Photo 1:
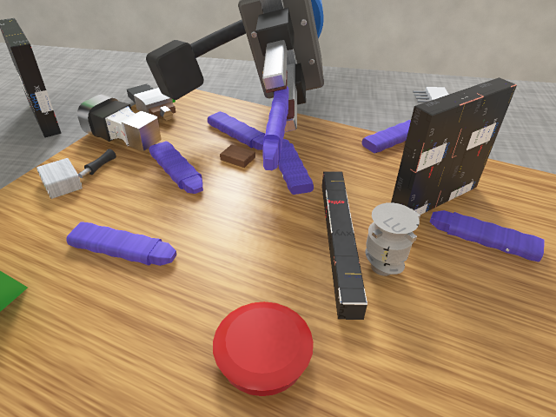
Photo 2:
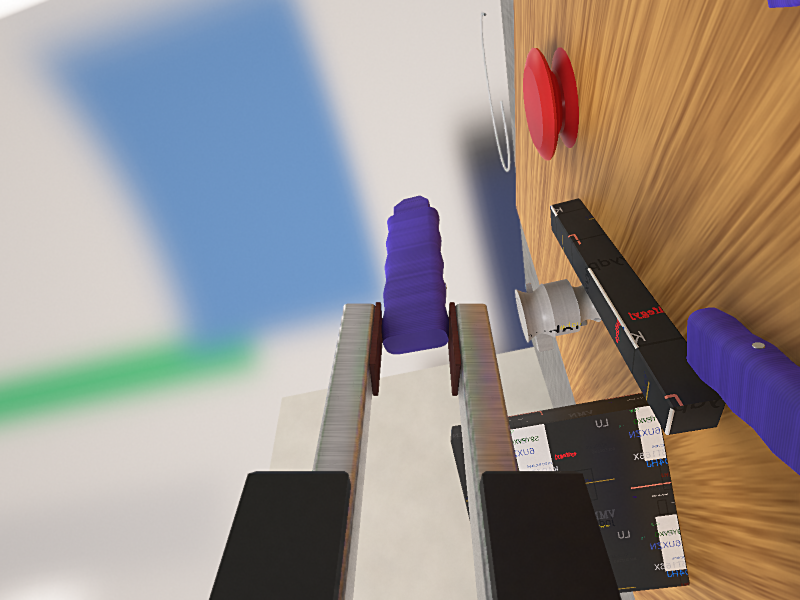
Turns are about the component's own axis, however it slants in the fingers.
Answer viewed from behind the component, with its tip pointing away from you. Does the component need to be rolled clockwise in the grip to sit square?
yes
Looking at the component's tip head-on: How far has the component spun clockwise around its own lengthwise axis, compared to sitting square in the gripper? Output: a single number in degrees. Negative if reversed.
14.9
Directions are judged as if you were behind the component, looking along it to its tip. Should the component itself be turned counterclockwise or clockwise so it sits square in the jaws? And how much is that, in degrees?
clockwise, 14.9°
